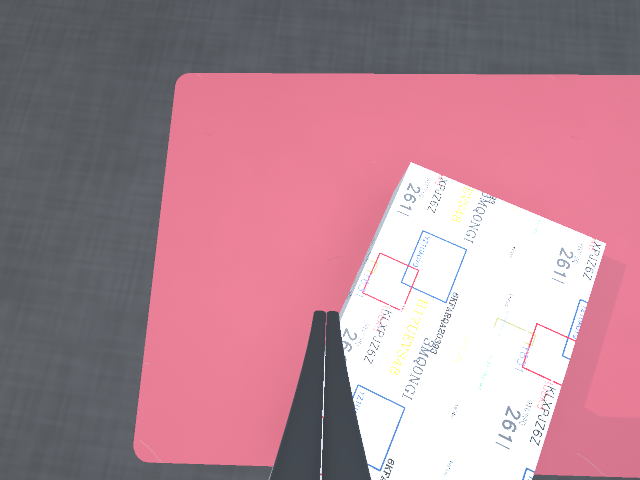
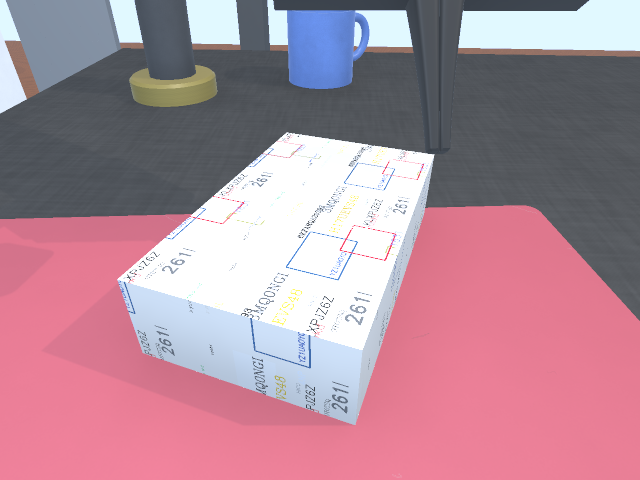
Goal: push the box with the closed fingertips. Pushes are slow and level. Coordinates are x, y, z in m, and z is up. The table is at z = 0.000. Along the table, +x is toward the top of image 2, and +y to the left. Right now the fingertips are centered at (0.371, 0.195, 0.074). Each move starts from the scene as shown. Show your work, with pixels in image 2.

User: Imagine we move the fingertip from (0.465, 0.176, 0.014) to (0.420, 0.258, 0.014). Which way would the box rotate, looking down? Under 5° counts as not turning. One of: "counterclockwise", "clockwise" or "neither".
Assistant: Center of mass: (311, 238)
Path: (420, 176) to (292, 211)
Looking along the push, its line passes 0.037 m right of the center of mass.
Pushing on the right turns it counterclockwise.
Answer: counterclockwise

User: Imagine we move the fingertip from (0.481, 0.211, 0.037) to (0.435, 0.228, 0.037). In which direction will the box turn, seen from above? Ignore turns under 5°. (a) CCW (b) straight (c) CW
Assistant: Center of mass: (311, 238)
Path: (367, 135) to (345, 164)
The line of the push goes through the center of mass.
That leaves almost no lever to turn it.
Answer: b

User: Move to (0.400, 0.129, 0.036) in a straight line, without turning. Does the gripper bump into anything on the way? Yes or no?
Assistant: Path of the gripper's tip: (437, 152) to (541, 197)
Height above the table: 0.074 m to 0.036 m
Nothing is in the way.
Answer: No

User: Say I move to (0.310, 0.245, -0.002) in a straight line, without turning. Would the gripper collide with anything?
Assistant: Path of the gripper's tip: (437, 152) to (312, 394)
Height above the table: 0.074 m to -0.002 m
After 0.045 m, a finger hits the box at (388, 249).
Answer: Yes.

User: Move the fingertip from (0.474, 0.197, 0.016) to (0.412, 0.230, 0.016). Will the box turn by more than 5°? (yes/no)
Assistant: Center of mass: (311, 238)
Path: (386, 168) to (341, 217)
Looking along the push, its line passes 0.002 m left of the center of mass.
That leaves almost no lever to turn it.
Answer: no
